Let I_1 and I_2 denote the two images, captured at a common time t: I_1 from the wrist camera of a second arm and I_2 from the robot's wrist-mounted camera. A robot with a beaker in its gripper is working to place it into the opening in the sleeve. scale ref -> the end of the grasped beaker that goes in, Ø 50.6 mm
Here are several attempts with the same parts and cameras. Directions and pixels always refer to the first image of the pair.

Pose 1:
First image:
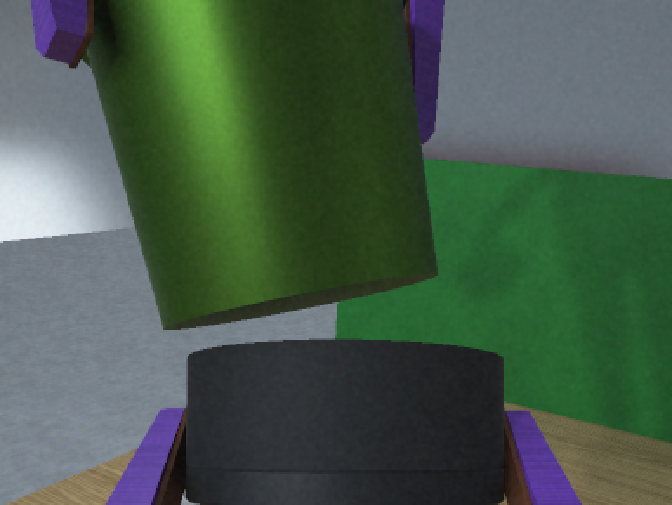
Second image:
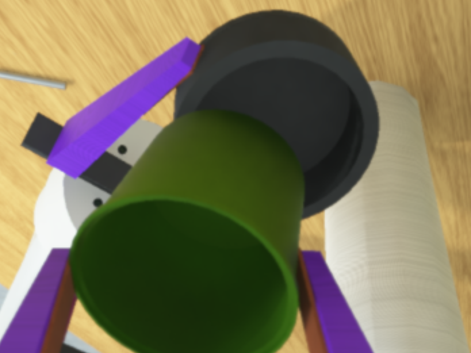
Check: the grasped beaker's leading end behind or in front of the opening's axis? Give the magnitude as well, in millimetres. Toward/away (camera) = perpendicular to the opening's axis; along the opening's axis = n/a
16.8 mm in front

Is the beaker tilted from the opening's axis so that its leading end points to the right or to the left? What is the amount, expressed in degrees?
12° right

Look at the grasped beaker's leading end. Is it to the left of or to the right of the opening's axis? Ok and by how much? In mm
8.6 mm left

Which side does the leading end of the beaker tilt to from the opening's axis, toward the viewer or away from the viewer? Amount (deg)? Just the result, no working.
8° away

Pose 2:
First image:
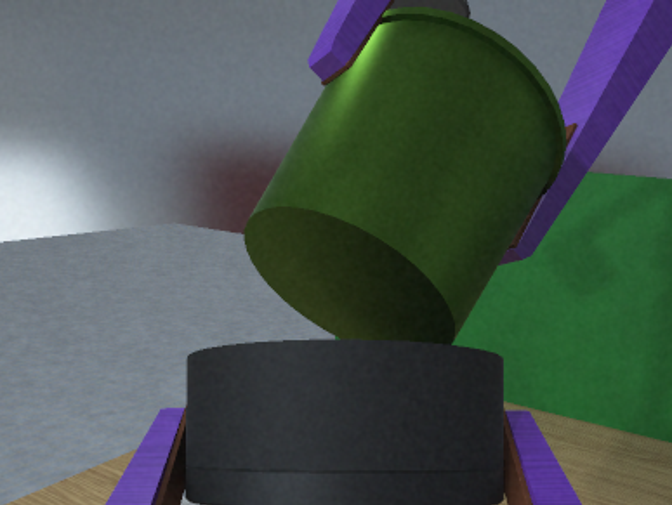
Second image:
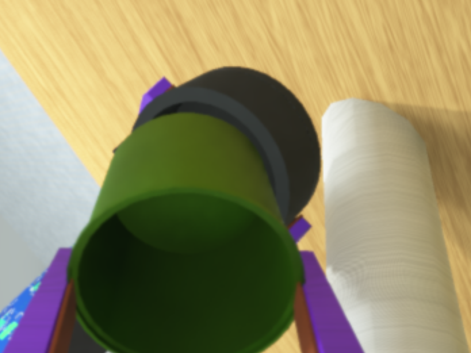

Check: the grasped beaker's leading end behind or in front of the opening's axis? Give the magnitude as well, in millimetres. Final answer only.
5.9 mm behind

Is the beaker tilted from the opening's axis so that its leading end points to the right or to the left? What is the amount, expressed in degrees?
27° left

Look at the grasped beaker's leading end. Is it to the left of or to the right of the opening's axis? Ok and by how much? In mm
0.3 mm right

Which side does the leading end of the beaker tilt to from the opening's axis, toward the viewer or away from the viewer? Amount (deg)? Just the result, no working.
17° toward

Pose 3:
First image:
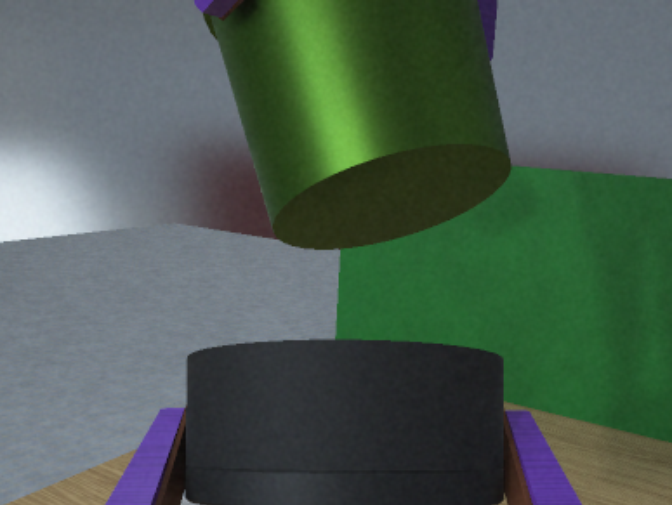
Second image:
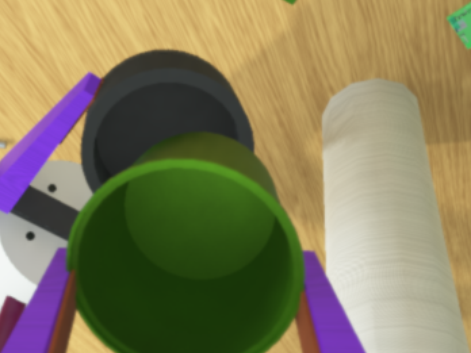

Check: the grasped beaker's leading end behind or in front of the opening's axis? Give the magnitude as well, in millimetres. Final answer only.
0.9 mm behind

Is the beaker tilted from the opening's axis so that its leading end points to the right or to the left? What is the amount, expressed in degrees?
14° right

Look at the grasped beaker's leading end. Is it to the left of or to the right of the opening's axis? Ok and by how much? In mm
9.3 mm right

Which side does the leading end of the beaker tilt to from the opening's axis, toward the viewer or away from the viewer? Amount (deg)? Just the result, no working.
1° toward

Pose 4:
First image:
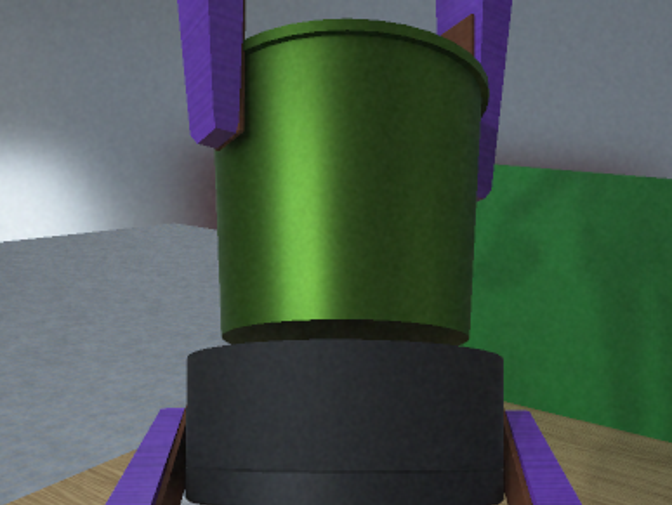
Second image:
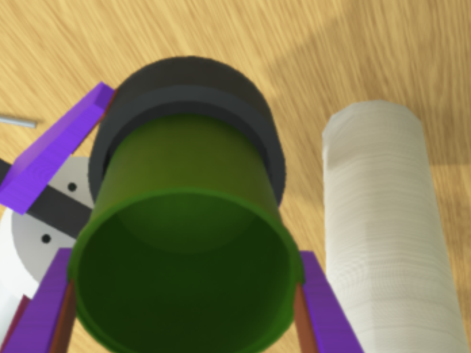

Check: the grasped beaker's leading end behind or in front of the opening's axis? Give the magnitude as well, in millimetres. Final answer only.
0.0 mm

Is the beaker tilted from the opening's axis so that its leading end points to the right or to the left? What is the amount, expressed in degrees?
0°

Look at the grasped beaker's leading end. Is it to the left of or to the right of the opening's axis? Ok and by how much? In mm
0.0 mm

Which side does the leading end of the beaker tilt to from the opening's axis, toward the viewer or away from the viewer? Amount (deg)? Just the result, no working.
0°

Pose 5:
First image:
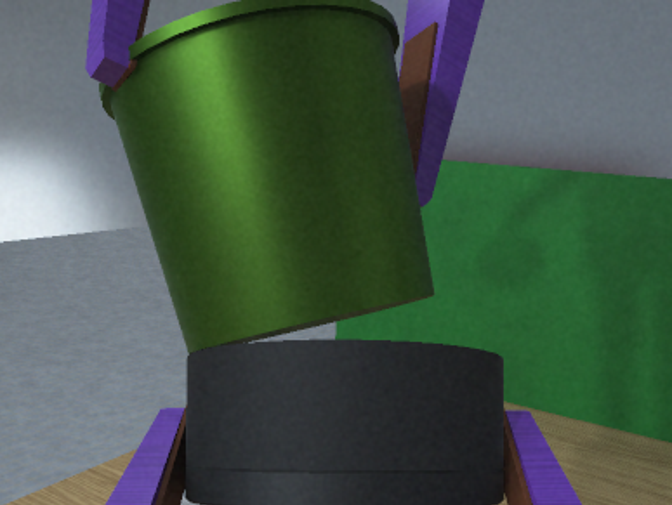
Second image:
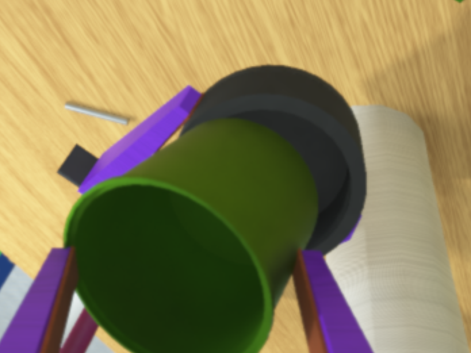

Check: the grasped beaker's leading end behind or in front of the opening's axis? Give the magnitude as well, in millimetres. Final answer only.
2.9 mm in front

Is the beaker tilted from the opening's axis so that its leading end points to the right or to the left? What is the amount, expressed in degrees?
14° right

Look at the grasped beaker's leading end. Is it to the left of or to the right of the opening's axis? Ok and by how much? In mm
6.8 mm left

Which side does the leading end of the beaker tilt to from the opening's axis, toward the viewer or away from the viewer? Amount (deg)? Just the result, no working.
8° away

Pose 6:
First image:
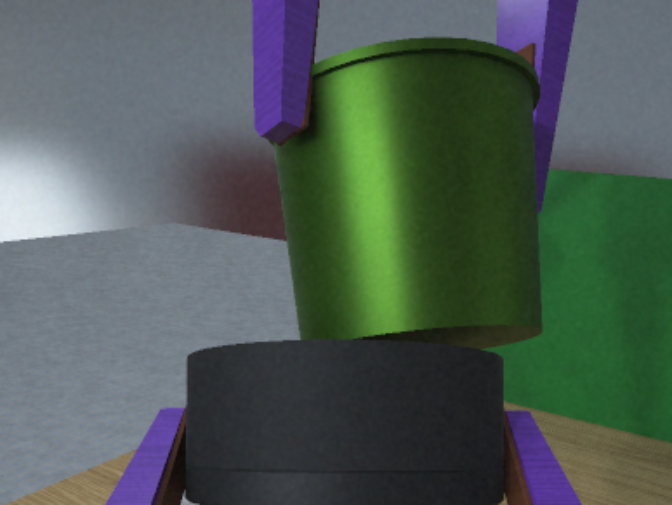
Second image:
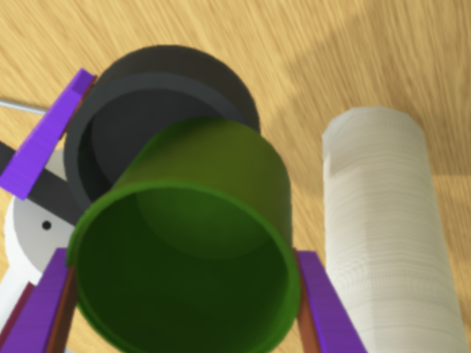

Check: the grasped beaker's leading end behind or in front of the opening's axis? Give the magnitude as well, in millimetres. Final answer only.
6.1 mm behind

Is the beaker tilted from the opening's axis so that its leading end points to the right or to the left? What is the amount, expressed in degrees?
5° right

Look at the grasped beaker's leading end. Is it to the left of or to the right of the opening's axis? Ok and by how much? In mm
15.8 mm right

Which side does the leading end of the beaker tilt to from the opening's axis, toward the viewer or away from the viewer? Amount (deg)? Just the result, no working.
1° away
